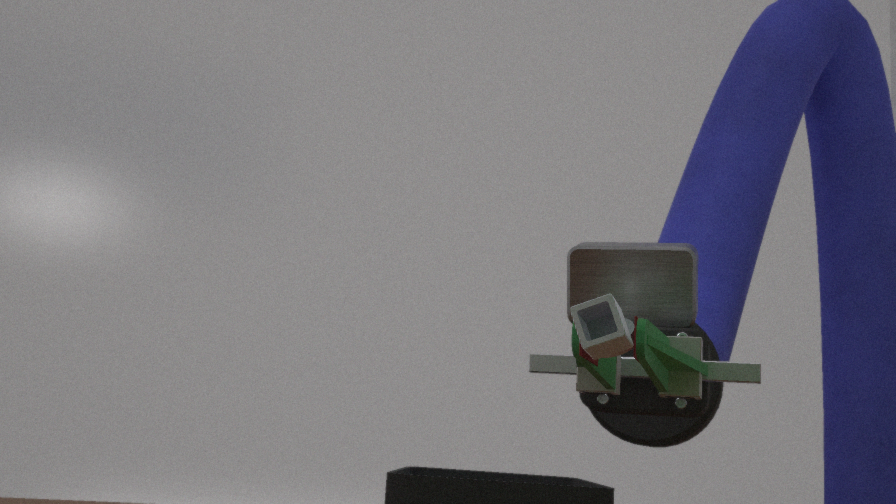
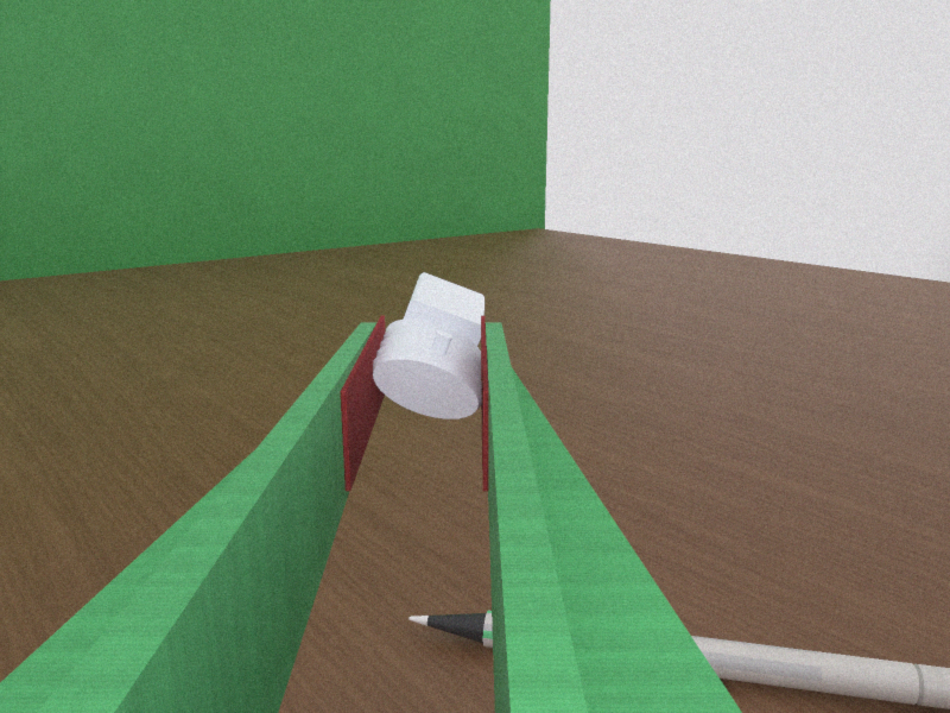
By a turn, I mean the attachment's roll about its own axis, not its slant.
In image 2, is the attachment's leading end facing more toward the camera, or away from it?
away
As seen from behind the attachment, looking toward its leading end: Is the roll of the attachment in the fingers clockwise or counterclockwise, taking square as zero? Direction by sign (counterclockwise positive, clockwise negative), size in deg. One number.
-21
